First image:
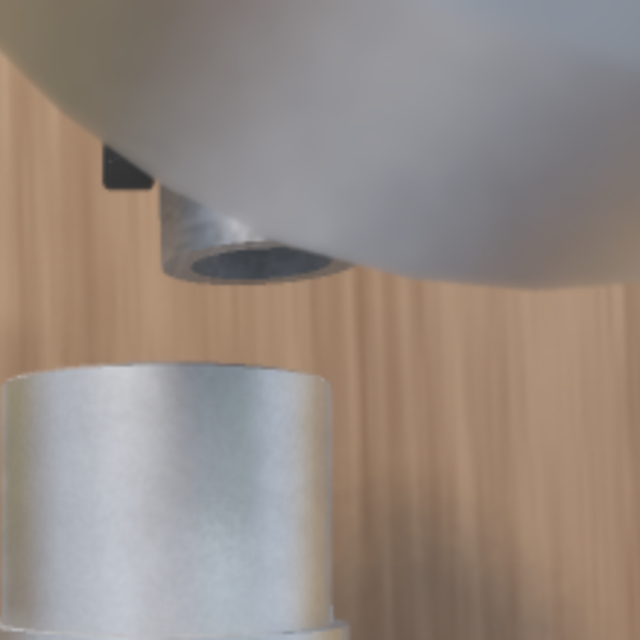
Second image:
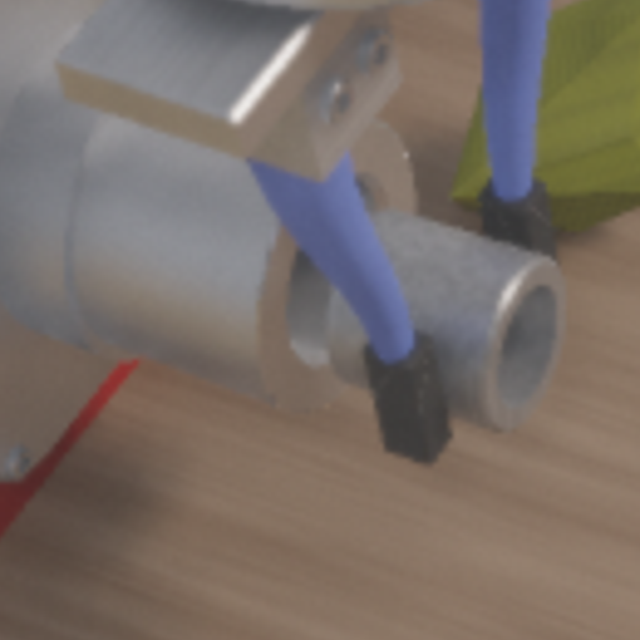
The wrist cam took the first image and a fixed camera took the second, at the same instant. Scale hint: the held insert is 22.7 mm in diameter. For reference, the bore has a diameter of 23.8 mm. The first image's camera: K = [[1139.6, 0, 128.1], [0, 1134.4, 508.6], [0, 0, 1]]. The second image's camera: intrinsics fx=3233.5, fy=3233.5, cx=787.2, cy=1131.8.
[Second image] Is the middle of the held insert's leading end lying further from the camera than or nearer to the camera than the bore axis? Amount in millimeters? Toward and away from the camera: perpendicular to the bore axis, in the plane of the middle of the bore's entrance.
Nearer, 14 mm
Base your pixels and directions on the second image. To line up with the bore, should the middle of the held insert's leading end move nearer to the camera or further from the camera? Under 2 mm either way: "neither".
Further
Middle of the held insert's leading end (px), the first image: (261,264)
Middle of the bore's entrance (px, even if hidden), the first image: (165,386)
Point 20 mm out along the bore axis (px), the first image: (165,223)
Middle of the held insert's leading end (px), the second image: (371,297)
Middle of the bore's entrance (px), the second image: (339,270)
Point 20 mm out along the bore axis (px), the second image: (470,317)
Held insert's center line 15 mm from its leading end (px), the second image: (475,330)
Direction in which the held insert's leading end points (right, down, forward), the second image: [-0.90, -0.35, 0.25]
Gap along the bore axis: 13 mm
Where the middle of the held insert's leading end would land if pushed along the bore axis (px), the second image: (287,266)
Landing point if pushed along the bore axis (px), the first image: (261,375)
